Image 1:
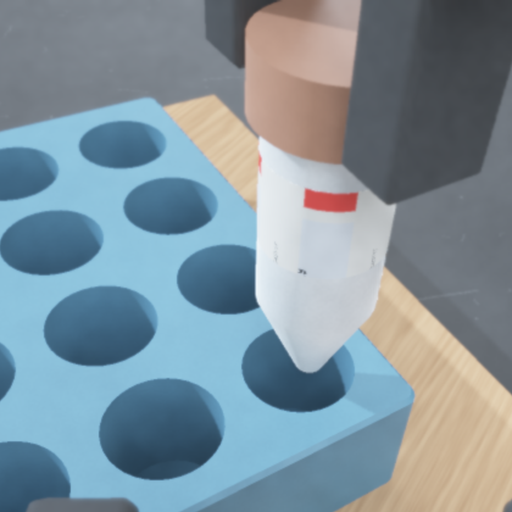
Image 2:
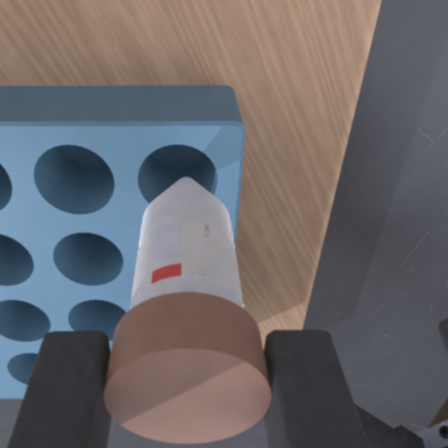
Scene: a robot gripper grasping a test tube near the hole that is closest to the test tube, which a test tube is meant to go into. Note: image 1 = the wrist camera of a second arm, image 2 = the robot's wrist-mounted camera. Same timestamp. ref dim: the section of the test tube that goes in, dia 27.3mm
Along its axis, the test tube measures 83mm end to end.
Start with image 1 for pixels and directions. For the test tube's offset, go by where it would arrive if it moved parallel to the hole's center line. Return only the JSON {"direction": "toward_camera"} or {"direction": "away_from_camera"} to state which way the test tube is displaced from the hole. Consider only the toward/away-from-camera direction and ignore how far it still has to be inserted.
{"direction": "toward_camera"}
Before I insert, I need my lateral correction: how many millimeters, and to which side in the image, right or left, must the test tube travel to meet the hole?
2 mm, left
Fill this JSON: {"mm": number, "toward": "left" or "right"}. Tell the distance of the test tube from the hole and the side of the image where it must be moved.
{"mm": 2, "toward": "left"}
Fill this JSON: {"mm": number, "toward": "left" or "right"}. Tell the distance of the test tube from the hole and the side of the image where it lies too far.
{"mm": 2, "toward": "right"}
